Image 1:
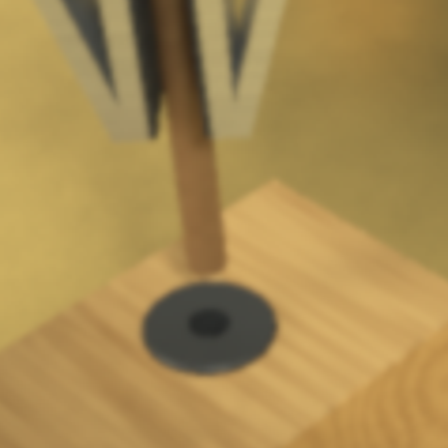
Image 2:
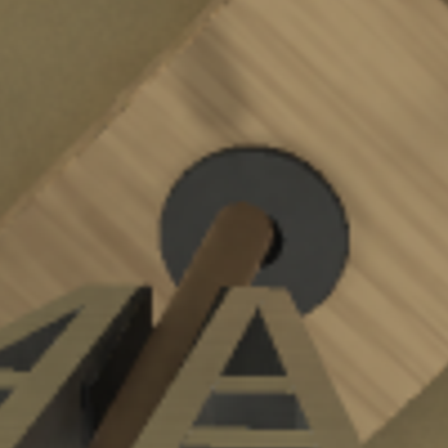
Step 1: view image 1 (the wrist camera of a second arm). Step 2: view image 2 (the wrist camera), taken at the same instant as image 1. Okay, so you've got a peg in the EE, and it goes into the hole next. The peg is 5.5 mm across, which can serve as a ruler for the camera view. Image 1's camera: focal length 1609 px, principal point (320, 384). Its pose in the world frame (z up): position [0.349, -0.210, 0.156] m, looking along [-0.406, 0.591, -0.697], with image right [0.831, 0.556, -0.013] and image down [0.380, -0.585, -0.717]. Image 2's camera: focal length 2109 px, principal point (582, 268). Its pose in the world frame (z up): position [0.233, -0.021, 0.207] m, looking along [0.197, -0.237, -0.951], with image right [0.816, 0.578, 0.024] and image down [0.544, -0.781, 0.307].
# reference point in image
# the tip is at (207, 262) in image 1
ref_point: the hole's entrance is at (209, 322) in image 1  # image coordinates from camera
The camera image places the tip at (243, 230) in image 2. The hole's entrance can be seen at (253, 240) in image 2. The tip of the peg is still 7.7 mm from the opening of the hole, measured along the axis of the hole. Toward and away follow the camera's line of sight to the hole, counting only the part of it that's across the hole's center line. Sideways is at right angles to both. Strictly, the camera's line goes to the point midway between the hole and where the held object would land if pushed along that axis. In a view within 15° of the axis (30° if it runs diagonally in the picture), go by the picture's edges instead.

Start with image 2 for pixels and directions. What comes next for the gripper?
Swing the peg's back end 2° closer to the camera, pivoting on its tip. Move the peg 1.3 mm right and 3.1 mm farther from the camera. Then slide it straight in.
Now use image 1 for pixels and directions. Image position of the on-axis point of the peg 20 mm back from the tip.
(191, 141)
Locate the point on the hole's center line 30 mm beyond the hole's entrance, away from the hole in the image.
(194, 139)
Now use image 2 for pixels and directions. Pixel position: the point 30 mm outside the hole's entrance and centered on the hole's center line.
(208, 347)
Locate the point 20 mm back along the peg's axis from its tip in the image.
(204, 306)
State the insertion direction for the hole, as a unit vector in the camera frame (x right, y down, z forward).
[-0.02, -0.31, 0.95]
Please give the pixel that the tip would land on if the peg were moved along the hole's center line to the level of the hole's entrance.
(253, 207)
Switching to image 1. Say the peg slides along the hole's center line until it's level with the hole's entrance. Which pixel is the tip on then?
(210, 306)
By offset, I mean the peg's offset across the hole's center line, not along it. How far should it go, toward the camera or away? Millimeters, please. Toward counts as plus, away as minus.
+3.3 mm
